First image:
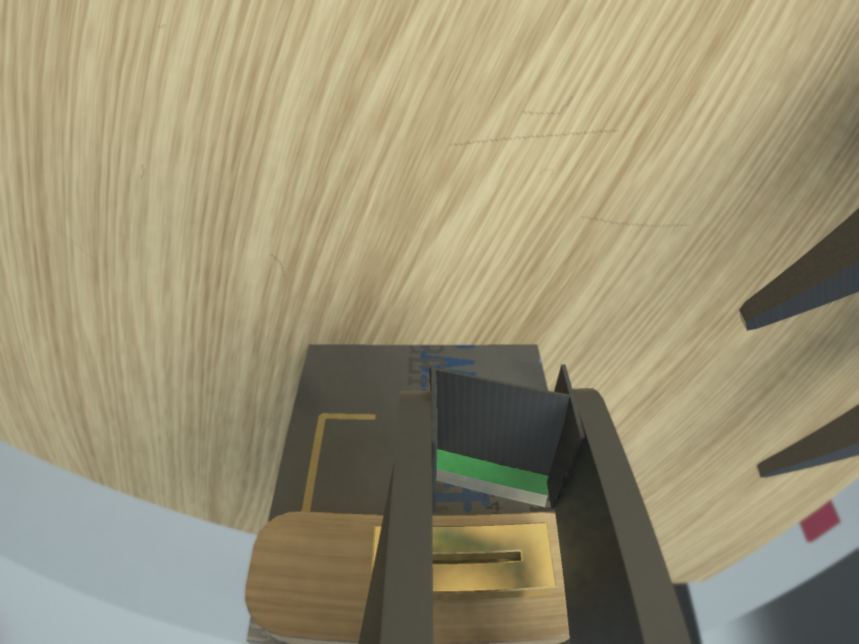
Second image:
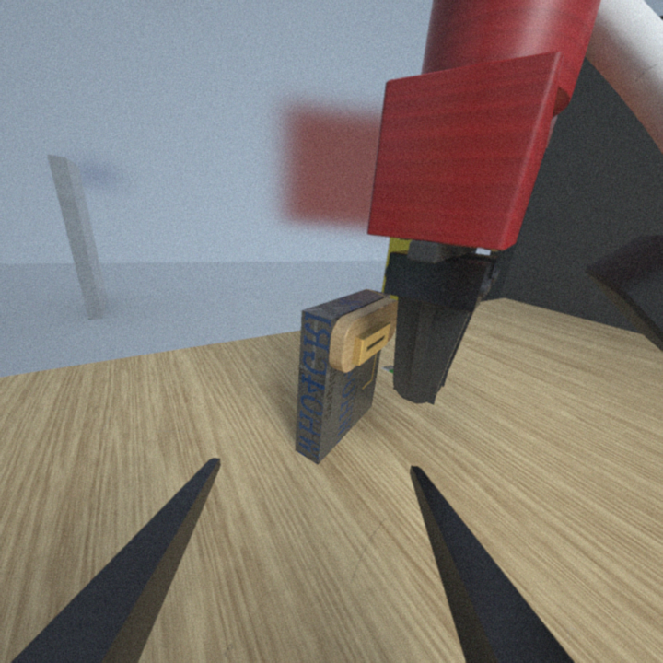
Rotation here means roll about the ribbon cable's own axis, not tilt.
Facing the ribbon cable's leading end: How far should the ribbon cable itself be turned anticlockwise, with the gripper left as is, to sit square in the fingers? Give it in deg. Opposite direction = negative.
-21.0

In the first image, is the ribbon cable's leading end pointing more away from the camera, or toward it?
away

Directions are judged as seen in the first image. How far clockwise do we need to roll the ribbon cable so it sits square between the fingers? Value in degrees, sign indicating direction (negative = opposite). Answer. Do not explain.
-21.0

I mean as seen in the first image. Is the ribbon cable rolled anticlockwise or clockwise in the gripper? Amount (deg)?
21.0° clockwise

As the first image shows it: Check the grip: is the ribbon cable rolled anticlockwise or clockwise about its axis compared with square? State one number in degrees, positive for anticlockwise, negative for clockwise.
-21.0
